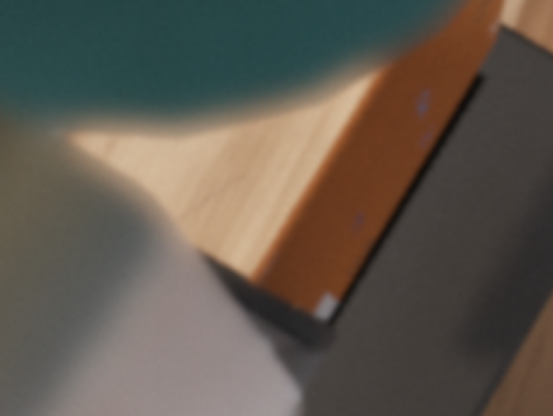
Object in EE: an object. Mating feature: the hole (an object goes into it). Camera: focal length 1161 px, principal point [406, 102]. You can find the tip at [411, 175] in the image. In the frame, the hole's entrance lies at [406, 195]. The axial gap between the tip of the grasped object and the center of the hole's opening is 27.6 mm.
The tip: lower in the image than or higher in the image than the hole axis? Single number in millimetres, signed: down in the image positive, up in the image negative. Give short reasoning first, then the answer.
Tip at [411, 175], hole at [406, 195]
Gap along the axis ≈ 27.6 mm
Pushed straight in, it lands at [412, 198]
Its miss has a component of 3.0 px down in the image
Scale that way ≈ 5.29 px/mm
Offset = 3.0 / 5.29 = 0.6 mm
Final answer: 0.6

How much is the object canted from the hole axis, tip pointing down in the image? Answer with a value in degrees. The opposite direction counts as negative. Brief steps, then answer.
Tip at [411, 175]
50 mm back along its center line: [410, 110]
If it were straight, that would be at [408, 110]
The difference has a component of 0.9 px down in the image
At about 7.98 px/mm, that's 0.9 / 7.98 = 0.1 mm
Its back end leans asin(0.1 / 50) = 0° that way
Final answer: 0

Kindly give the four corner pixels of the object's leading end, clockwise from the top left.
[486, 44], [491, 47], [331, 312], [326, 309]

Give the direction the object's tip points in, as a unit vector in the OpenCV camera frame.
[0.01, 0.22, 0.98]

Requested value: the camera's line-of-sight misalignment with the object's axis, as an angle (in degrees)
9°
